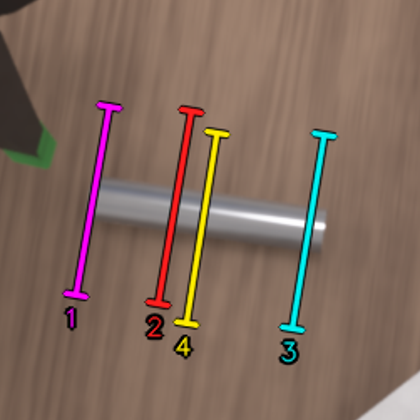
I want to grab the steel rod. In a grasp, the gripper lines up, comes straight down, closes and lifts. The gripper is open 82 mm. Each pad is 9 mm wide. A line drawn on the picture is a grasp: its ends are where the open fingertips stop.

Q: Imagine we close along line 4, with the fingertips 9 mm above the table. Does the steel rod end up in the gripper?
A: Yes.
